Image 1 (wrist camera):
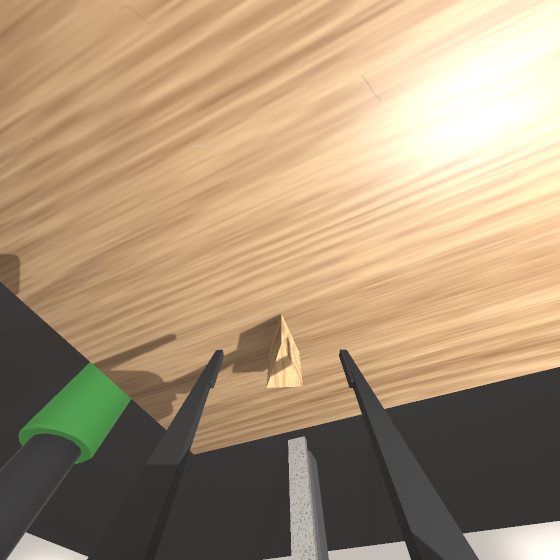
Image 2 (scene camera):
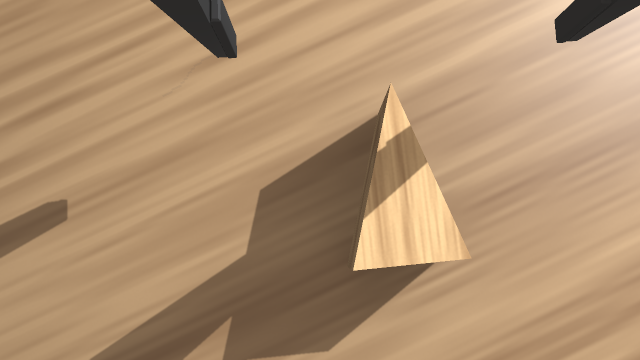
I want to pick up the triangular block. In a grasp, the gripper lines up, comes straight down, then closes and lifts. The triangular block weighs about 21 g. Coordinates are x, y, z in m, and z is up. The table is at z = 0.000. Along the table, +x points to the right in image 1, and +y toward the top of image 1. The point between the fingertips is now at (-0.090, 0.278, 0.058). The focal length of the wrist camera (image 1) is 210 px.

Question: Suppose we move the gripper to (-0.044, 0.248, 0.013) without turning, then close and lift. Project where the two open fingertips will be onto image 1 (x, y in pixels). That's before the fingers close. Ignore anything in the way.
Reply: (285, 341) and (371, 340)

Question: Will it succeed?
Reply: No

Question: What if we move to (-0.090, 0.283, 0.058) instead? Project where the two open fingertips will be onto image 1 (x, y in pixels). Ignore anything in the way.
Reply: (222, 347) and (340, 346)

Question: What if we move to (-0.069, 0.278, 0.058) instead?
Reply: (252, 352) and (368, 352)
